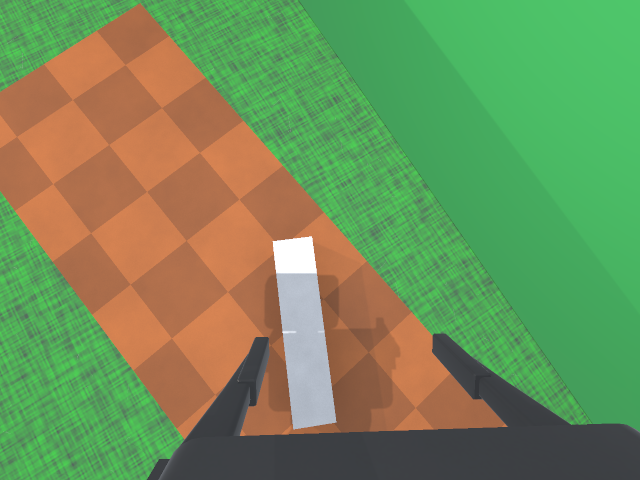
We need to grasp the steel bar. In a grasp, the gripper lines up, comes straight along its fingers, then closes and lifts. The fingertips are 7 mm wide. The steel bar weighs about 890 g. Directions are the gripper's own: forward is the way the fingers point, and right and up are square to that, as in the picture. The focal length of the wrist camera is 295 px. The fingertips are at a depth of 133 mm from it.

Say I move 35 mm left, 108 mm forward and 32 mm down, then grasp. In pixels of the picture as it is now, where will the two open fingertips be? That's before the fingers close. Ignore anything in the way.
[243, 324] and [334, 322]

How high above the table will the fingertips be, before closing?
13 mm

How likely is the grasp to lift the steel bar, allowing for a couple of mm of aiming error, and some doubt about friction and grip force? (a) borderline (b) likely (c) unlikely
b
